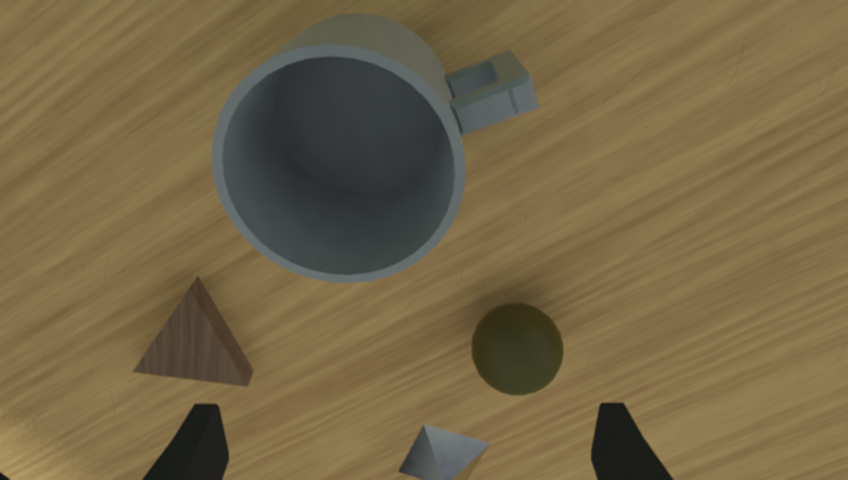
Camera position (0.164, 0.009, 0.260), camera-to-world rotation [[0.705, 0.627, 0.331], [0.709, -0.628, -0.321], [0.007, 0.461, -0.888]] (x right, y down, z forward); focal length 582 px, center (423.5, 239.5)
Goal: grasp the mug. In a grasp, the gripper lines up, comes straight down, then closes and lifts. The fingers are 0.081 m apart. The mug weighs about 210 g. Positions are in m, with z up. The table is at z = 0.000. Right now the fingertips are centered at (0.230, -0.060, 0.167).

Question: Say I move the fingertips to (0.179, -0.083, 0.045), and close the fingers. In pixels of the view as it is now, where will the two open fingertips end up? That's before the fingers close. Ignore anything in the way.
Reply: (175, 156) and (384, 156)

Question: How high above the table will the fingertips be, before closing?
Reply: 0.045 m

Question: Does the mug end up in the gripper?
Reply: Yes.
